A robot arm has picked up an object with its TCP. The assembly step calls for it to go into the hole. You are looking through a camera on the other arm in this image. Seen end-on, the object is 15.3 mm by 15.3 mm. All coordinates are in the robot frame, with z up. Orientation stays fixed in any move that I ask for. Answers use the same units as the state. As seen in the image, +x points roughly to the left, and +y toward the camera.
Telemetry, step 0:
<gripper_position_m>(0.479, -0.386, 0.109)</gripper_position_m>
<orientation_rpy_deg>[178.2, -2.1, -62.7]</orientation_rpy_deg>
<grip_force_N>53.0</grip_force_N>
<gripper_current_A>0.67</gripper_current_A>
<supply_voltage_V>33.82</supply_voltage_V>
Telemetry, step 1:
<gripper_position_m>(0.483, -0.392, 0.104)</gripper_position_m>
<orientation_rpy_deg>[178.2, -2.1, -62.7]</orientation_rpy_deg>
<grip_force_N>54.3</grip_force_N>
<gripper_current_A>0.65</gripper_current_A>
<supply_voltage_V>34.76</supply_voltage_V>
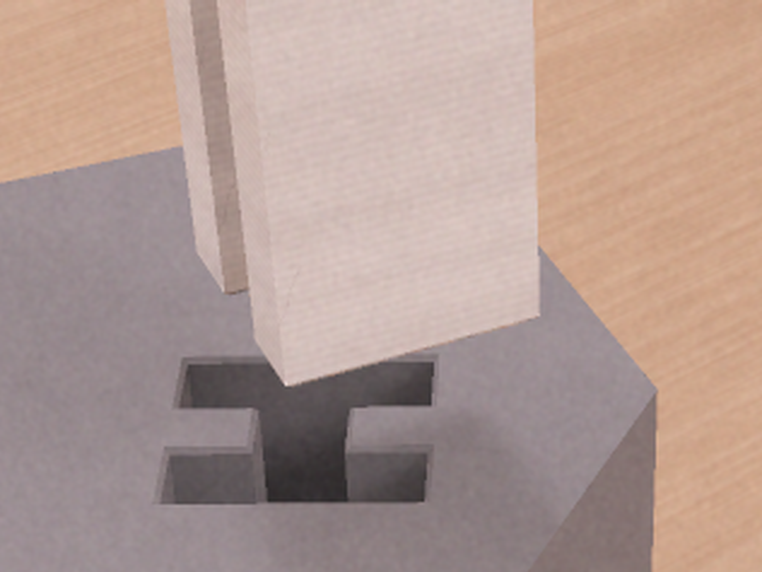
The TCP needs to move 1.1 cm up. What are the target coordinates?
(0.483, -0.392, 0.115)
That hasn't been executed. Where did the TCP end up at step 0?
(0.479, -0.386, 0.109)
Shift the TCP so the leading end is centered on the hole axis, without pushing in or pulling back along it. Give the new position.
(0.488, -0.393, 0.104)
